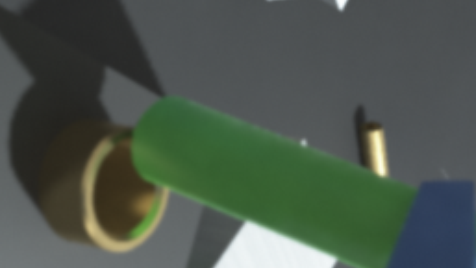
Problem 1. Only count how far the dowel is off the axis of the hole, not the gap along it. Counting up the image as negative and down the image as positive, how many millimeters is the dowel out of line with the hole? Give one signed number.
-8.0 mm
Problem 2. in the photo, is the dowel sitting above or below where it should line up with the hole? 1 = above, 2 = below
1
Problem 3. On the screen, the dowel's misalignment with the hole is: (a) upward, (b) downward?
(a) upward
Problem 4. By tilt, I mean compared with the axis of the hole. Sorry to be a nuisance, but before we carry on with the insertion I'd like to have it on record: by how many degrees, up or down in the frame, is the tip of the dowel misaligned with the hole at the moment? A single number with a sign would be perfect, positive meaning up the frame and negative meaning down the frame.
+9°
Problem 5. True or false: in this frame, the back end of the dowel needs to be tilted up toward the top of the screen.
True
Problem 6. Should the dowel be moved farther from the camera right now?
No
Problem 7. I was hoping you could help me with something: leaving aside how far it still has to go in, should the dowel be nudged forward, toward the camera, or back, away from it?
forward
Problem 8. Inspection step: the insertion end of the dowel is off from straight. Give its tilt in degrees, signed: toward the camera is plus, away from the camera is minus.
-3°
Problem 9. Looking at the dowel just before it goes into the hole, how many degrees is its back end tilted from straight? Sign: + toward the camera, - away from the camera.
+3°
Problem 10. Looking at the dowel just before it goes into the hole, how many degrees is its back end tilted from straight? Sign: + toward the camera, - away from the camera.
+3°
